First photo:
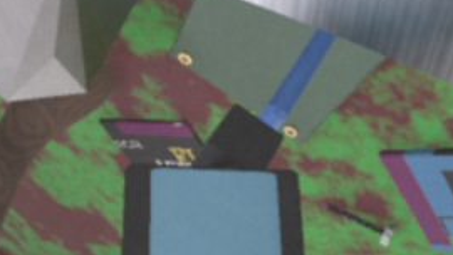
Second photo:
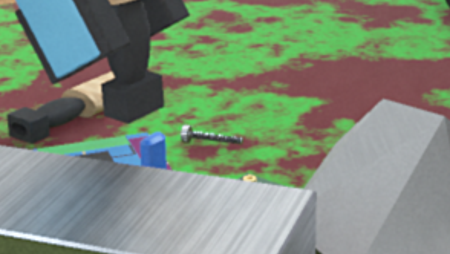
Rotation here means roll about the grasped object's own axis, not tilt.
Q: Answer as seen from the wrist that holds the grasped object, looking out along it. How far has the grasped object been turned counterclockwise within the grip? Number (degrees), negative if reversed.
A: -11
